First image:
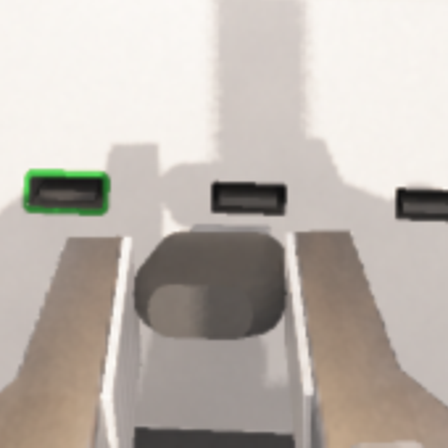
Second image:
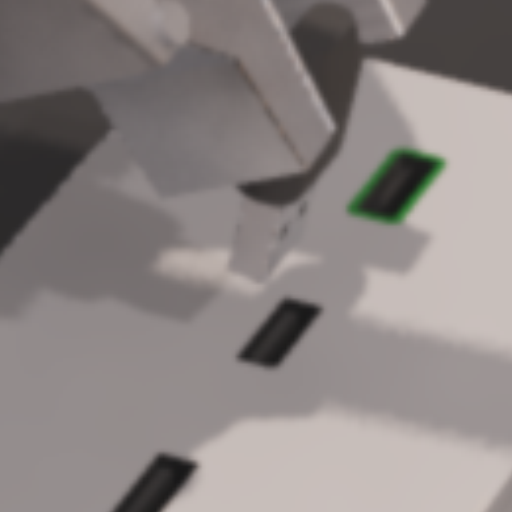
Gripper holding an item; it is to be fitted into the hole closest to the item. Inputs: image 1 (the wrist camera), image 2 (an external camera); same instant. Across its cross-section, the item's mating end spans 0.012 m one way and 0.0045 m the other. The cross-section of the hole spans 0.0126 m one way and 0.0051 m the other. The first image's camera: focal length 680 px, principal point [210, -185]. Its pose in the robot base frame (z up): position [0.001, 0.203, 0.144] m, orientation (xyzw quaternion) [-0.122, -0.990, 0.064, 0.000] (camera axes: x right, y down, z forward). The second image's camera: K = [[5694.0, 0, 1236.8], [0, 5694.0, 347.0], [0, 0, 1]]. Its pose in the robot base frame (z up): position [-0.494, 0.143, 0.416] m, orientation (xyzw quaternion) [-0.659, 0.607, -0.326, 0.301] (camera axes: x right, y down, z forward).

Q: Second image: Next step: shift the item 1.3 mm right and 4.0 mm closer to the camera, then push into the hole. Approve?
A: No. Swing the item's tail end 14° left, pivoting on its tip. Twist it 3° clockwise, as seen from its tail end. Then make that move, and guide it straight in.
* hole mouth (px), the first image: [248, 198]
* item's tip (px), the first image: [231, 241]
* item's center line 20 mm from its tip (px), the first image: [213, 282]
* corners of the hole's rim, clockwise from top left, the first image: [211, 180], [286, 183], [286, 216], [210, 213]
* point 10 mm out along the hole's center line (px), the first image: [251, 226]
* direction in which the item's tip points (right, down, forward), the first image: [0.15, 0.32, 0.94]
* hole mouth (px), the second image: [280, 332]
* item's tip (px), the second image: [264, 253]
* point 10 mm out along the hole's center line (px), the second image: [276, 261]
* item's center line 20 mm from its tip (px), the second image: [301, 106]
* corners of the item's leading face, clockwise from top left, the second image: [266, 222], [303, 236], [262, 286], [225, 271]
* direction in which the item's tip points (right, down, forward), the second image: [-0.29, 0.80, 0.53]
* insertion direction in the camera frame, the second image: [-0.06, 0.79, 0.61]
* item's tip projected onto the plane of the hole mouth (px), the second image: [267, 311]
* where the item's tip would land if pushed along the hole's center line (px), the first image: [230, 216]

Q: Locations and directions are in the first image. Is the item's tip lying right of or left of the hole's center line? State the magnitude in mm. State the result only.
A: 3.2 mm left

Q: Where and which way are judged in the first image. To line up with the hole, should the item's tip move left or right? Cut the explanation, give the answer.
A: right
